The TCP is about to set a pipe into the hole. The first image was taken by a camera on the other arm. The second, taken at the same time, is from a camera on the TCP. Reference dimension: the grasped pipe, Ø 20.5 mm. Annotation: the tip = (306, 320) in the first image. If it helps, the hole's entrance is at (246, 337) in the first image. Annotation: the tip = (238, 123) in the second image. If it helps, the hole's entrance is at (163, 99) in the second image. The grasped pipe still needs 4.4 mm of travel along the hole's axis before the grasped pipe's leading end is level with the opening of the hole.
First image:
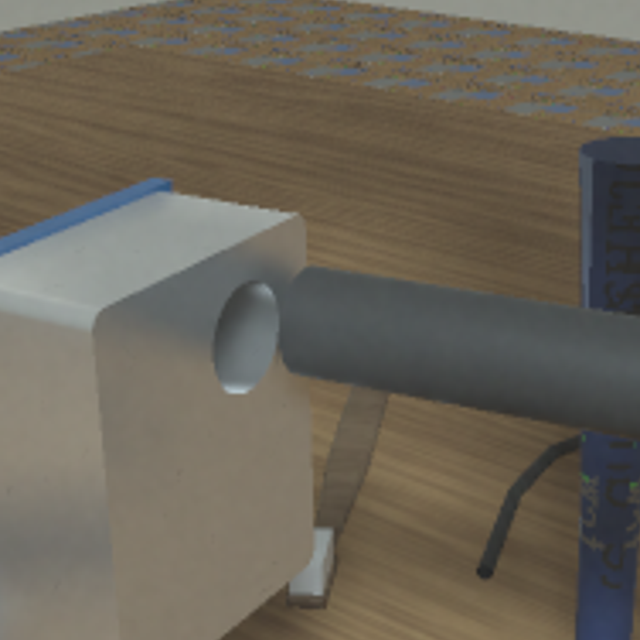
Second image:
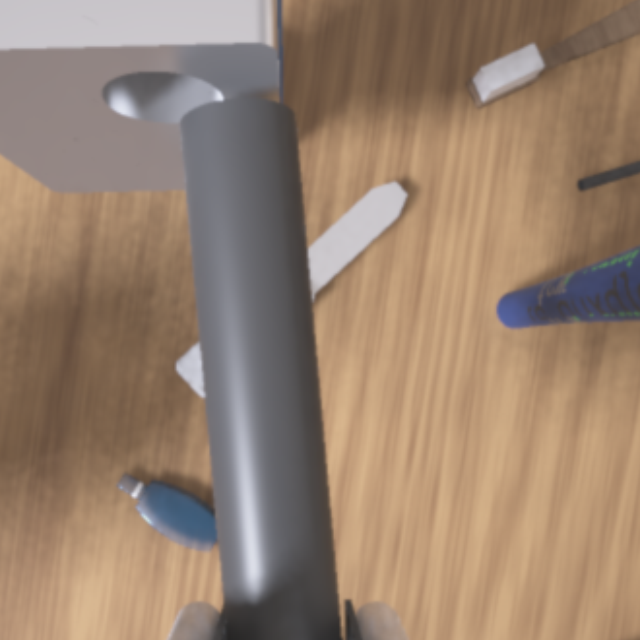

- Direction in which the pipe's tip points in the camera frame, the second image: [-0.09, -1.00, -0.01]
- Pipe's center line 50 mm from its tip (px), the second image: (264, 406)
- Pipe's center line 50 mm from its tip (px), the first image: (560, 364)
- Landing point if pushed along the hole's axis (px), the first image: (286, 316)
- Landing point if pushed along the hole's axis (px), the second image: (237, 98)
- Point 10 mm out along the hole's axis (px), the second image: (165, 157)
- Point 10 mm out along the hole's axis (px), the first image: (293, 347)
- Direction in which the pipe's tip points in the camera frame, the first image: [-0.89, -0.18, 0.42]
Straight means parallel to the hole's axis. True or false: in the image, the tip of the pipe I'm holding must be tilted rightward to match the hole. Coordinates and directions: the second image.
True
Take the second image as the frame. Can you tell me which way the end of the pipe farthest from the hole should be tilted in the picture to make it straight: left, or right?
Left
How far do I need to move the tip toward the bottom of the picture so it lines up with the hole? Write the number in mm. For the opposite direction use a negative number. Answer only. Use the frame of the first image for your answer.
+5.3
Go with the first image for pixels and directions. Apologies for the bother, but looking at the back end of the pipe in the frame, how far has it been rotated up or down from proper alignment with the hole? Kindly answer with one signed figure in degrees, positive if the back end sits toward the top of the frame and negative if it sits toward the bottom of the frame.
+1.8°
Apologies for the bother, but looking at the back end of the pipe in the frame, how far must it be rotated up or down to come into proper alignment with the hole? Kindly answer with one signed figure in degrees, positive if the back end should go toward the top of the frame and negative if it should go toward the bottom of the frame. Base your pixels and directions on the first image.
-1.8°
